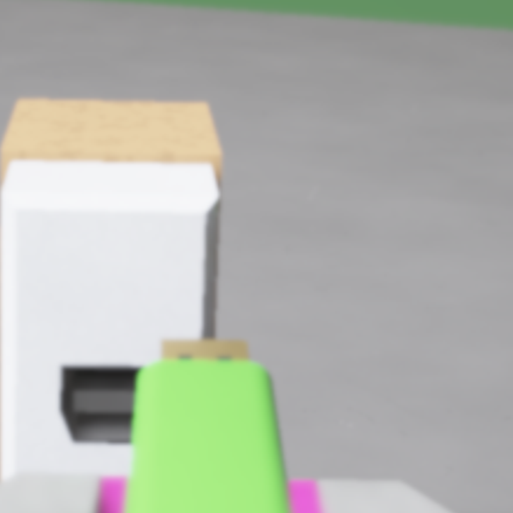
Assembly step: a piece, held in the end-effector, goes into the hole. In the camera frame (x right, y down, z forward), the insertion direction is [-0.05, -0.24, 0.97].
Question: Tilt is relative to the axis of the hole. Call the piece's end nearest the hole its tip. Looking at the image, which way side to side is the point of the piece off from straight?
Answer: Right

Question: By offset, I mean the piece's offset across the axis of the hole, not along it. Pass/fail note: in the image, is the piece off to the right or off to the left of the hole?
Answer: Off to the right

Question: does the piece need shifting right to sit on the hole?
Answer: no

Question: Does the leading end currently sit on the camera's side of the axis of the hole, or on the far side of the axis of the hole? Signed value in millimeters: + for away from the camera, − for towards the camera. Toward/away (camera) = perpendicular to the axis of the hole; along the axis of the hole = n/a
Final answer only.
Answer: -6.3

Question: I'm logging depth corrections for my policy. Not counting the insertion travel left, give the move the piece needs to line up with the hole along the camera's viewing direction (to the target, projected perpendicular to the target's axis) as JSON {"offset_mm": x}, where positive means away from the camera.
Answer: {"offset_mm": 6.3}

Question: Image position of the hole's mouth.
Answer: [105, 404]

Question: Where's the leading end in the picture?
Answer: [202, 375]

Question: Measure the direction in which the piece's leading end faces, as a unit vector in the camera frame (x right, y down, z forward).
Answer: [-0.01, -0.24, 0.97]

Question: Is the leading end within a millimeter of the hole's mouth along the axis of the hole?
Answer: no

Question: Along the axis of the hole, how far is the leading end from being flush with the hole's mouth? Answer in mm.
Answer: 10.3 mm

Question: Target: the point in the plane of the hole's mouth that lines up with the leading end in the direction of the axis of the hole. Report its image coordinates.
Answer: [197, 339]

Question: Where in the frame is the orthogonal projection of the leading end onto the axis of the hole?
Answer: [104, 444]
